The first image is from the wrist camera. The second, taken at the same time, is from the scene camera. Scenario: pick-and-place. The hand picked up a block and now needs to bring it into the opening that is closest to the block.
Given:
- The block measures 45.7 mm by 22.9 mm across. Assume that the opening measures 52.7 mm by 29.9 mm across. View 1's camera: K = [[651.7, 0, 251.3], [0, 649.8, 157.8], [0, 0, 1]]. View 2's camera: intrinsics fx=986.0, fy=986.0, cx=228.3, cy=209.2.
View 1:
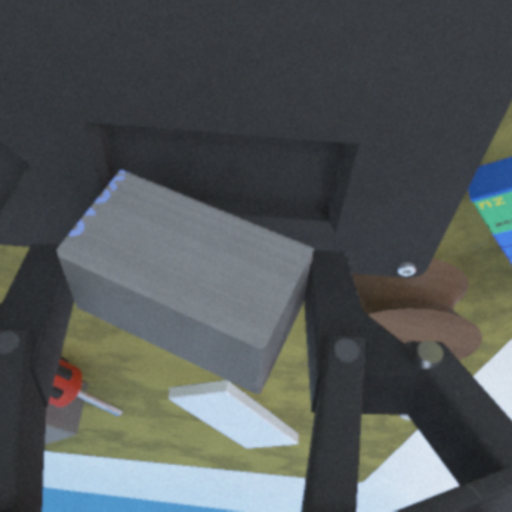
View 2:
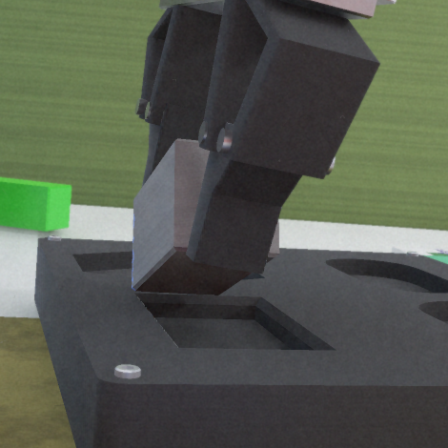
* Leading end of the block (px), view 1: x=215, y=235
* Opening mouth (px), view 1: x=221, y=182
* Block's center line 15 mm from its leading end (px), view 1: x=182, y=288
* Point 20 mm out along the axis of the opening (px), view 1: x=211, y=259
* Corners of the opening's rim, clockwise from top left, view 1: x=96, y=129, x=348, y=149, x=328, y=228, x=113, y=211
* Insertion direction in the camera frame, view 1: [0.07, -0.77, 0.64]
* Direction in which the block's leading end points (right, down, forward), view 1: [0.43, -0.68, 0.60]
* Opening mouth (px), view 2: x=225, y=318
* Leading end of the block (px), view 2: x=199, y=275
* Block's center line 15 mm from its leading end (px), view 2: x=199, y=212
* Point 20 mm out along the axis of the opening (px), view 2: x=232, y=233
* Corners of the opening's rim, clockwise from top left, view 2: x=143, y=294, x=256, y=298, x=324, y=348, x=185, y=345
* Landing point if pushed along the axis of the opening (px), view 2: x=196, y=317
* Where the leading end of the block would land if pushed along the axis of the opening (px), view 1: x=219, y=200

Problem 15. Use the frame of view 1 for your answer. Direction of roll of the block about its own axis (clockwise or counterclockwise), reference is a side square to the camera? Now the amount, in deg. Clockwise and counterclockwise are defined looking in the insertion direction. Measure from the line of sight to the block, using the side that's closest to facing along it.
17.8 deg counterclockwise

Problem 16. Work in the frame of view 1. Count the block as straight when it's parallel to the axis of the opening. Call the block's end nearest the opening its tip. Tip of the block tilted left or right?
Right

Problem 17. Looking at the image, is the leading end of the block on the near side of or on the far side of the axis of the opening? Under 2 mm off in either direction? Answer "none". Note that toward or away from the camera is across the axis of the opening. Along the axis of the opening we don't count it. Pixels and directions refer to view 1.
Far side

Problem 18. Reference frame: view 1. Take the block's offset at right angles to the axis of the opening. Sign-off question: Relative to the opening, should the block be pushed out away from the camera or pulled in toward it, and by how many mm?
In toward the camera, 6.8 mm

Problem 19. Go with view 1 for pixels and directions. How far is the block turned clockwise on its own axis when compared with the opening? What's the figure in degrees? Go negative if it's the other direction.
-1.1

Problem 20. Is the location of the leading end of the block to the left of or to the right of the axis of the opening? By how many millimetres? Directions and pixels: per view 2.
6.7 mm left

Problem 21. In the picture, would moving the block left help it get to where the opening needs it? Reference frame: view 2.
No
